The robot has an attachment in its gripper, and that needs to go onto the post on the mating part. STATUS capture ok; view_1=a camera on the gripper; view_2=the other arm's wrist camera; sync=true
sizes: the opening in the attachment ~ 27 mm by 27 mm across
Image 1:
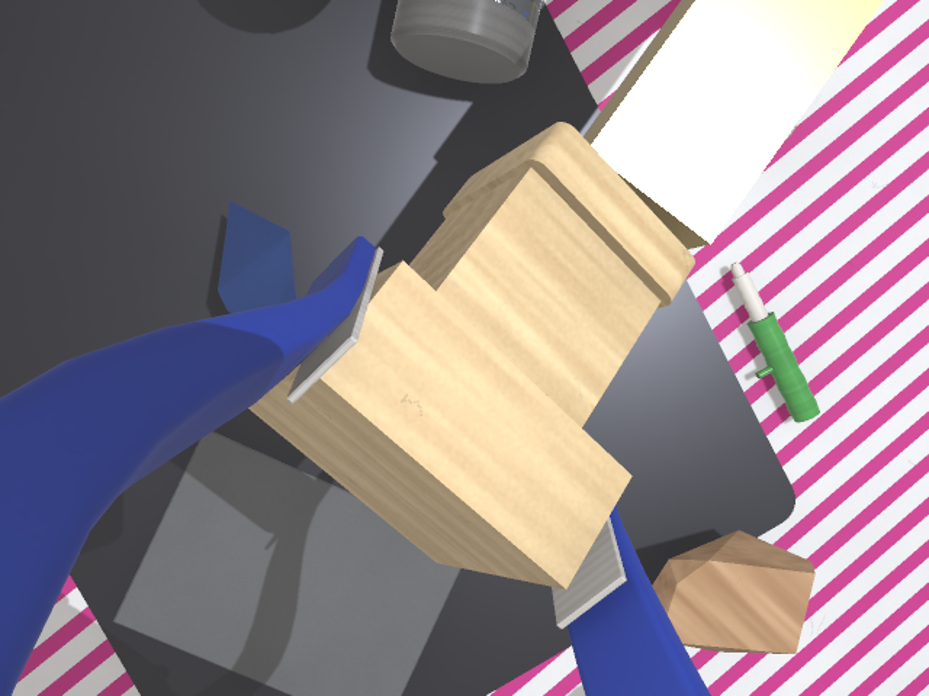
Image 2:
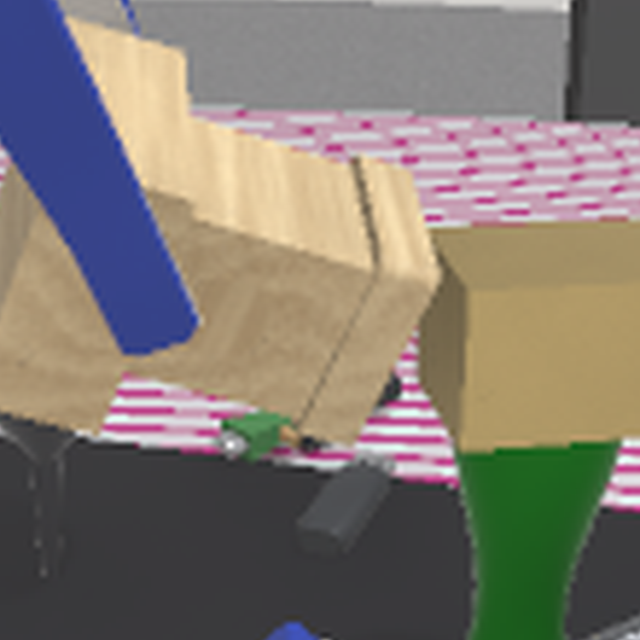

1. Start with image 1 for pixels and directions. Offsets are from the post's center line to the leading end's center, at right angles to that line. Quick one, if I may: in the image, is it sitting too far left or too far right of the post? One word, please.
left

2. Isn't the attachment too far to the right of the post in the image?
No

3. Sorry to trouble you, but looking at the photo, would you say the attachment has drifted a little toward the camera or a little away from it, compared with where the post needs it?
toward

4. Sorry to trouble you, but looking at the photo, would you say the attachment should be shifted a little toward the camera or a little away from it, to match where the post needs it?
away

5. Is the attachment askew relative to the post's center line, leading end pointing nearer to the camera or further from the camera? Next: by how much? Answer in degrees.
Further, 20 degrees

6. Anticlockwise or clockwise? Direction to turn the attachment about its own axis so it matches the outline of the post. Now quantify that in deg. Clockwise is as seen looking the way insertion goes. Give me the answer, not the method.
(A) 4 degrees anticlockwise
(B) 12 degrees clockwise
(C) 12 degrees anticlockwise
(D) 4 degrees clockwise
C

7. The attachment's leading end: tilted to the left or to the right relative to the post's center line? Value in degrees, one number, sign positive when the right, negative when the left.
-1
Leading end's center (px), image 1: [576, 218]
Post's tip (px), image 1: [626, 207]
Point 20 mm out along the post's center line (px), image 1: [560, 301]
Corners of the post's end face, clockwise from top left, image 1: [554, 176], [587, 149], [710, 244], [659, 256]
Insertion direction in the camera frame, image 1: [0.58, -0.81, 0.04]
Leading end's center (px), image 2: [380, 306]
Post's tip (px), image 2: [440, 337]
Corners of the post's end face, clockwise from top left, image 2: [422, 227], [469, 291], [459, 452], [415, 377]
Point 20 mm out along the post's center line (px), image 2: [306, 346]
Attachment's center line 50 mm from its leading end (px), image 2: [56, 213]
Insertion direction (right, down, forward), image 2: [0.98, -0.10, 0.17]
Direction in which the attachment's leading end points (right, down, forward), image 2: [0.92, 0.21, 0.32]
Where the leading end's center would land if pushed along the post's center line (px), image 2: [429, 303]
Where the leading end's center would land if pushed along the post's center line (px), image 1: [601, 182]
